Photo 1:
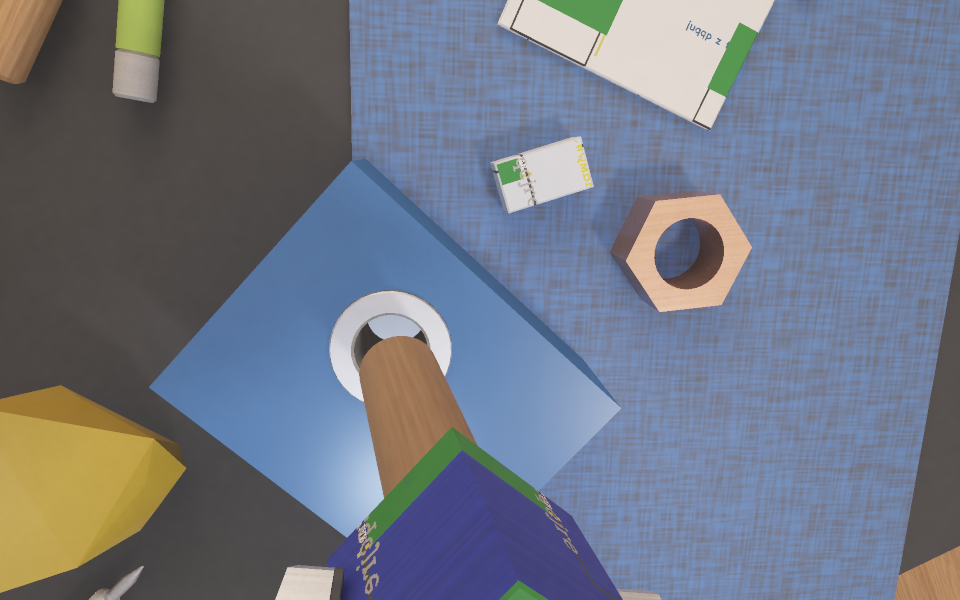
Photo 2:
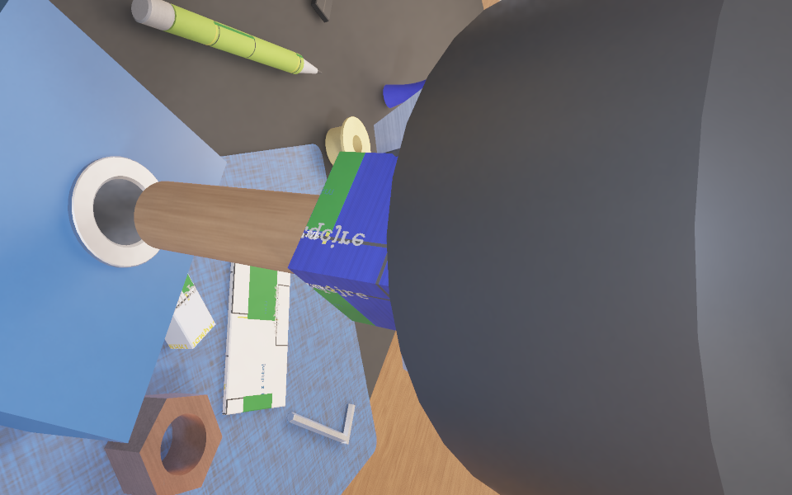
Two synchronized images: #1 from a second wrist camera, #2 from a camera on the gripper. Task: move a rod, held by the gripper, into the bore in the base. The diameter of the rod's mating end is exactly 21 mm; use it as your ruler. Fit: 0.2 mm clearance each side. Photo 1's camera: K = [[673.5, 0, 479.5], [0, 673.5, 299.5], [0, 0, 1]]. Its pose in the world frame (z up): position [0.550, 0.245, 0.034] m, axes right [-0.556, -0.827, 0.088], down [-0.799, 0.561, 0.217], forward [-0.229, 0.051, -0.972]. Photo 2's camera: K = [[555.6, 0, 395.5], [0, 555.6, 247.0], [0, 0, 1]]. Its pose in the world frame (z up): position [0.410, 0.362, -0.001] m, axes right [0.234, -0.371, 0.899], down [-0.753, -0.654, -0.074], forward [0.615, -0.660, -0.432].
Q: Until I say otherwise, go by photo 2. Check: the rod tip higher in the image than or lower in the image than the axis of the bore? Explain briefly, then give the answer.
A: Tip at (164, 215), bore at (125, 211)
Gap along the axis ≈ 17.1 mm
Pushed straight in, it lands at (126, 220)
Its miss has a component of 8.9 px down in the image
Scale that way ≈ 3.16 px/mm
Offset = 8.9 / 3.16 = 2.8 mm
Answer: Lower
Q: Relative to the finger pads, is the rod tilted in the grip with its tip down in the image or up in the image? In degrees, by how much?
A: 10 degrees up
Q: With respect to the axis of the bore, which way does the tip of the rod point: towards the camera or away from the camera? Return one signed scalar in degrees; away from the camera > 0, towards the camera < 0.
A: +6
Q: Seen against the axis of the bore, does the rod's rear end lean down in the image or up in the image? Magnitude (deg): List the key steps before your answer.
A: Tip at (164, 215)
50 mm back along its center line: (290, 232)
If it were straight, that would be at (299, 196)
The difference has a component of 33.5 px down in the image
At about 3.79 px/mm, that's 33.5 / 3.79 = 8.8 mm
Its rear end leans asin(8.8 / 50) = 10° that way, so its tip points up in the image
Answer: 10 degrees down
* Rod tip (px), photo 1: (398, 372)
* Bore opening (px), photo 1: (390, 351)
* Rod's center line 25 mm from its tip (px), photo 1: (414, 417)
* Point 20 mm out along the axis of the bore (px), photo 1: (387, 373)
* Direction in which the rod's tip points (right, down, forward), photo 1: [-0.25, -0.32, 0.91]
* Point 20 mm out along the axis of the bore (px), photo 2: (171, 205)
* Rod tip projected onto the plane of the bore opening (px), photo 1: (400, 353)
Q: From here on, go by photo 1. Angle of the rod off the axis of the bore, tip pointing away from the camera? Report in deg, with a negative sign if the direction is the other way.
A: -5
